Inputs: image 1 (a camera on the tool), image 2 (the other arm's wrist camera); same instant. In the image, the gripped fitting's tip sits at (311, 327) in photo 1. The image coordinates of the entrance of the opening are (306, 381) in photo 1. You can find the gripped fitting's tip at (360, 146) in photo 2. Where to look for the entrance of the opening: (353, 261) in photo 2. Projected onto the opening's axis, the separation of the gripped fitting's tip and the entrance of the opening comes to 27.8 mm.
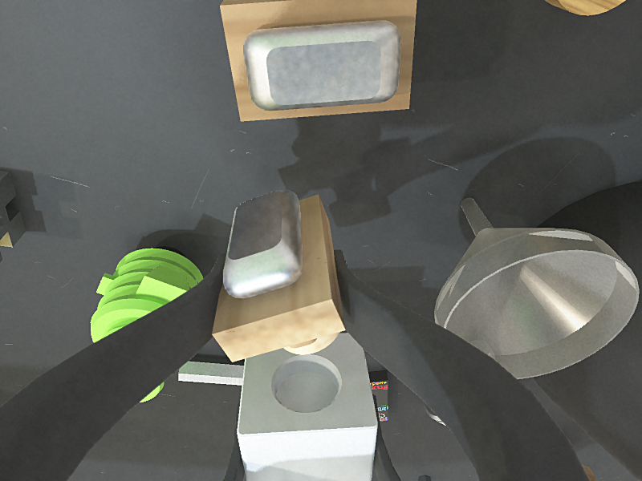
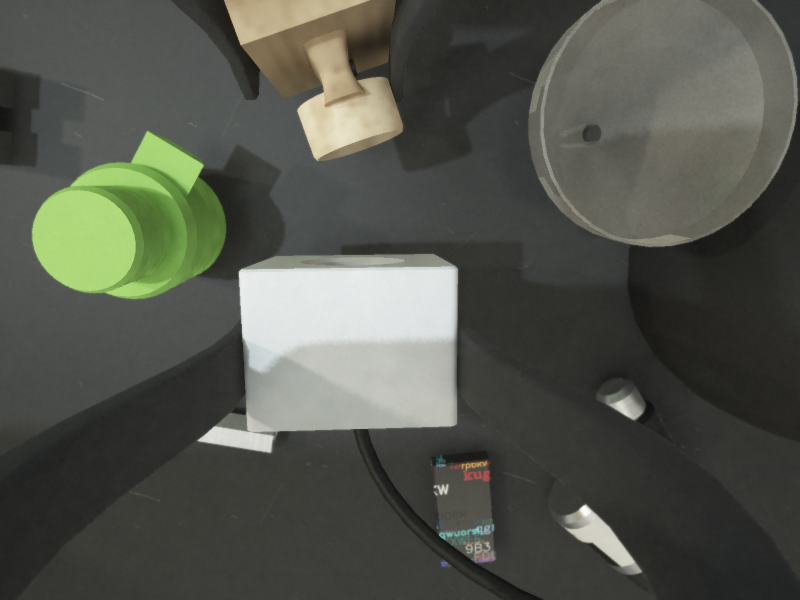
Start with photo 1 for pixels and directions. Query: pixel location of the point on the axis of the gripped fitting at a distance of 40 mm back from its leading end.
(263, 235)
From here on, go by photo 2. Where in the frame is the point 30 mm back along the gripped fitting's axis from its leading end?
(316, 19)
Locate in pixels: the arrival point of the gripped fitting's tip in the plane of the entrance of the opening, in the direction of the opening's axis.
(362, 260)
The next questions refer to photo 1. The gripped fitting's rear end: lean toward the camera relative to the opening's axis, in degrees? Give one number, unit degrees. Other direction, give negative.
2
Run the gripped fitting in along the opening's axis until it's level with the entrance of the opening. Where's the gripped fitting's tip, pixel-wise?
(312, 381)
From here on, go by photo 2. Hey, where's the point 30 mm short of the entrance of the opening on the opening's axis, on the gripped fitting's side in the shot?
(350, 136)
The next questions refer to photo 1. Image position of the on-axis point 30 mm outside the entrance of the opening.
(304, 322)
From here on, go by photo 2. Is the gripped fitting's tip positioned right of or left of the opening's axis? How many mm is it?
Right, 2.2 mm
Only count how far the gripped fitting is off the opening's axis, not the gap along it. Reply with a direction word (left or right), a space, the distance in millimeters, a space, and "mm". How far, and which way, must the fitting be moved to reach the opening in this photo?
left 2.2 mm
